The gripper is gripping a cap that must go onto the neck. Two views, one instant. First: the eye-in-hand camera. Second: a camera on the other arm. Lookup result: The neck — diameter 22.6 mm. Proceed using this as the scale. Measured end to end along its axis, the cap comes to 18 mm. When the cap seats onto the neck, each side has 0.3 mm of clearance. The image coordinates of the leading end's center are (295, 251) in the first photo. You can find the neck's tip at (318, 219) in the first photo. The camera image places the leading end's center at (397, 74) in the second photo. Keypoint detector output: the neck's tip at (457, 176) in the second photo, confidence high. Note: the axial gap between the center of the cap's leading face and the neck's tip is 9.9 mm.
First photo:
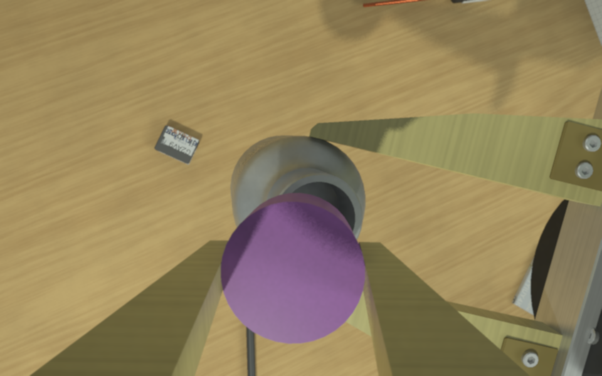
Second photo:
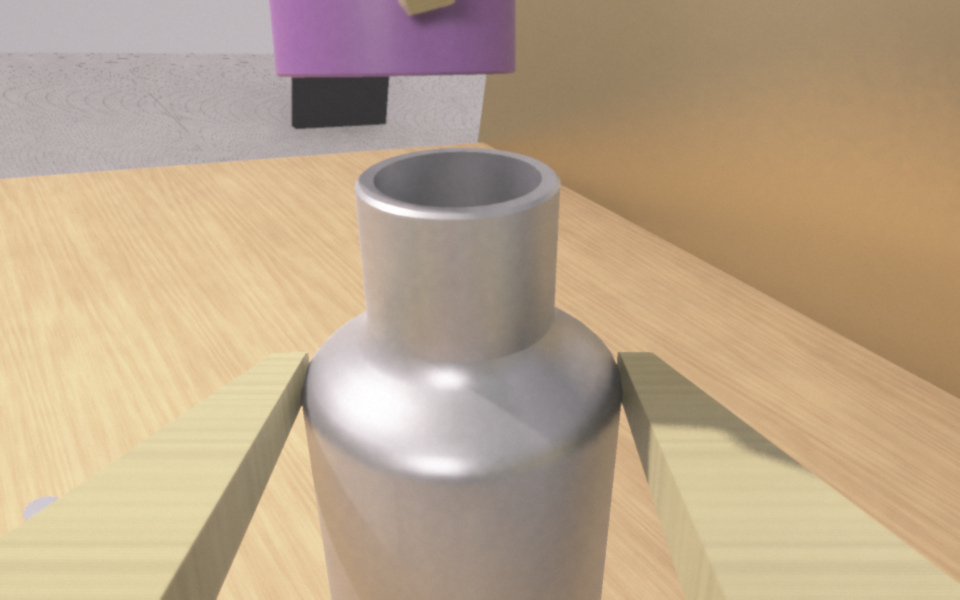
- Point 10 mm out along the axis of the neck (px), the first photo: (327, 228)
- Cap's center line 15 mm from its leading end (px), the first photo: (293, 269)
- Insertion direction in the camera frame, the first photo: [-0.16, -0.11, 0.98]
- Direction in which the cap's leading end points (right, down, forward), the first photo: [0.02, -0.08, 1.00]
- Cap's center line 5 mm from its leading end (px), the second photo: (395, 26)
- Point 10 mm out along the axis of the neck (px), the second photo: (455, 84)
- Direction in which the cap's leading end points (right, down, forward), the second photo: [0.01, 0.95, 0.30]
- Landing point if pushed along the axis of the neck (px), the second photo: (403, 161)
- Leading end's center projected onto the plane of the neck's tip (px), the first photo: (289, 241)

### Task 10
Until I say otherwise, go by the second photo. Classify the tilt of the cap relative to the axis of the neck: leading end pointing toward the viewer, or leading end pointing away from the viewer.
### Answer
Toward

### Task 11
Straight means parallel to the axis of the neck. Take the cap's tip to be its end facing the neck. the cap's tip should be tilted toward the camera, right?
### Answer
no

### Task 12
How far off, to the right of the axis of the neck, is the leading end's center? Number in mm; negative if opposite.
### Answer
-6.1

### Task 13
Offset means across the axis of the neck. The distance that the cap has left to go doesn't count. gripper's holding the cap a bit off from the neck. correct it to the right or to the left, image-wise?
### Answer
to the right

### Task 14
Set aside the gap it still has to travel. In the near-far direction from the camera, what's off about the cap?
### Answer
It's too far from the camera.

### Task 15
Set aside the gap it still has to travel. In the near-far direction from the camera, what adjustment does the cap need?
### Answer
Move it nearer the camera.

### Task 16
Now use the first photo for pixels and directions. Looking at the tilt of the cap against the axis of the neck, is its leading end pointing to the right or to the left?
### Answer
Right

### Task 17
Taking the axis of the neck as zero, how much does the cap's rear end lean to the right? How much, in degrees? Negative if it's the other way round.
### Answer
-11

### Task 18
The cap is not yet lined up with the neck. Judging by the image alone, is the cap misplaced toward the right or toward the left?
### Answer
Toward the left

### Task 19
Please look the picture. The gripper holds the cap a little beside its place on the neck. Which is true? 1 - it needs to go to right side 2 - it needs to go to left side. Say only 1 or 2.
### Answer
1
